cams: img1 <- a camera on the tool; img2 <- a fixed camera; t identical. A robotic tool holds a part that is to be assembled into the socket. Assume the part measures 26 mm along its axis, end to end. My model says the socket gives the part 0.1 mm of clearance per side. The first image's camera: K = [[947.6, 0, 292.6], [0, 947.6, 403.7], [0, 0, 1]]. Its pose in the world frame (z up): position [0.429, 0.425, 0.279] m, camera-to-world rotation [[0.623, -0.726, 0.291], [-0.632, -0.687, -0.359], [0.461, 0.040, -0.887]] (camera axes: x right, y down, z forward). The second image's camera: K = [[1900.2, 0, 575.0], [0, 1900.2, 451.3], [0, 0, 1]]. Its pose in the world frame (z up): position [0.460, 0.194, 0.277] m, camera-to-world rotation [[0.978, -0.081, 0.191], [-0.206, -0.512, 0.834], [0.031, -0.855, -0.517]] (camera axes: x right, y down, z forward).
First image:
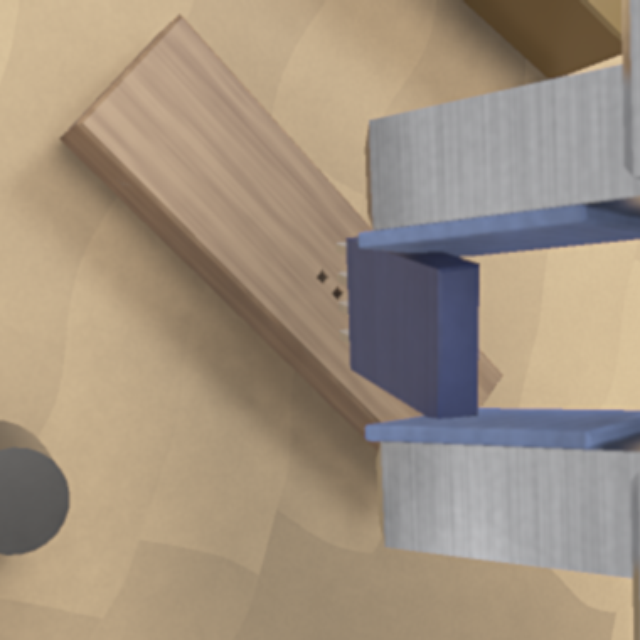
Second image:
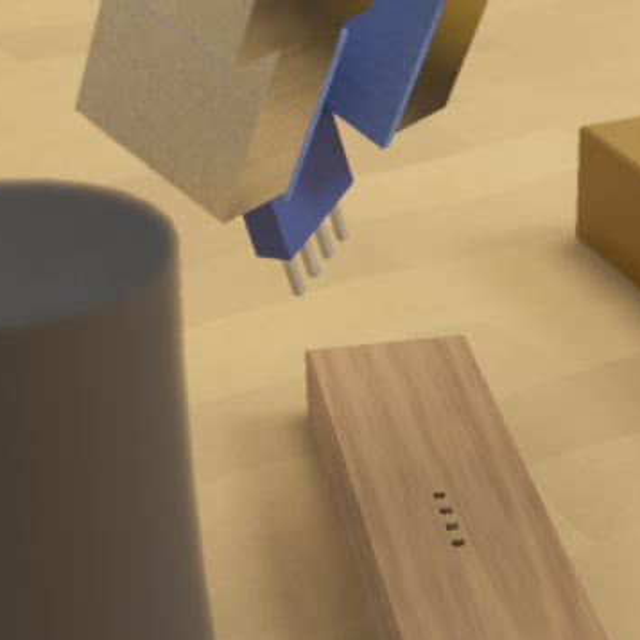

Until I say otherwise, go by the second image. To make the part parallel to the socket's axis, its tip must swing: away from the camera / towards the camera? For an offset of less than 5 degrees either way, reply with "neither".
Towards
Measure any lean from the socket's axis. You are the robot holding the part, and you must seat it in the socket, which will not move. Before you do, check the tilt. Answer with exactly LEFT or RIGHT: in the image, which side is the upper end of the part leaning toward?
LEFT
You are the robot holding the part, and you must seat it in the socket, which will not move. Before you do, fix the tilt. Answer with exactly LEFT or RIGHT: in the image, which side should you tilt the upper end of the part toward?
RIGHT
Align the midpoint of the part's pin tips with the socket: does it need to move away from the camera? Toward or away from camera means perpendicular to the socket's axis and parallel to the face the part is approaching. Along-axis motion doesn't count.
No
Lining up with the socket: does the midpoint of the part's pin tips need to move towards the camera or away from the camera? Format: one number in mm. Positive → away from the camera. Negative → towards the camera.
-10.1
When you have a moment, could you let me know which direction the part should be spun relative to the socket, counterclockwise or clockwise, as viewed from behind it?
Counterclockwise
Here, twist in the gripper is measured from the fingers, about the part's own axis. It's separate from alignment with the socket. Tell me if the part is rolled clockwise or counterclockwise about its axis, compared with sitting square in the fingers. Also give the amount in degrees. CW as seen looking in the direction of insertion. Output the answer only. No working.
7 degrees counterclockwise
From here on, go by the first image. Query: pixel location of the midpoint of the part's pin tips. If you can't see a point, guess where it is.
(341, 291)
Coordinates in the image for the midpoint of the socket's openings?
(345, 301)
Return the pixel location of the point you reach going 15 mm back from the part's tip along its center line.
(402, 319)
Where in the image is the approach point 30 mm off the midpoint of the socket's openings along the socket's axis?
(467, 287)
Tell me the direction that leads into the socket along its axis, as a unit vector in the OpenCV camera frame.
[-0.46, -0.04, 0.89]
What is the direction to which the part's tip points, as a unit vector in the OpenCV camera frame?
[-0.38, -0.30, 0.88]
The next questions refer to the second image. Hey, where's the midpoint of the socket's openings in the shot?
(448, 517)
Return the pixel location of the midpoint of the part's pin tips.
(321, 265)
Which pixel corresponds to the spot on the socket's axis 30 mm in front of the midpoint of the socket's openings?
(447, 288)
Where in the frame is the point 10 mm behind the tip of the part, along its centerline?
(297, 192)
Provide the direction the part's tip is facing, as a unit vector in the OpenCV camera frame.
[0.18, 0.74, 0.65]
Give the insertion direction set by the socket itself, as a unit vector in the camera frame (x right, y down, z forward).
[-0.03, 0.86, 0.52]
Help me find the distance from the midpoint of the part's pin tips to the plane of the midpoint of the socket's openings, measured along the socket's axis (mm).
28.2
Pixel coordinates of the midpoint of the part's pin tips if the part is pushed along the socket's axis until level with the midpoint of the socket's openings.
(330, 475)
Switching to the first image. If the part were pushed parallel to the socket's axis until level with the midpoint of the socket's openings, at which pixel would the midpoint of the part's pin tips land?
(242, 304)
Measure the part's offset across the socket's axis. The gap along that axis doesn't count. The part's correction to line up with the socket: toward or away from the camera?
Away
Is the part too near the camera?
Yes
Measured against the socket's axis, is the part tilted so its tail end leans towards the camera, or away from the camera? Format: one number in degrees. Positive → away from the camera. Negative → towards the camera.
-6
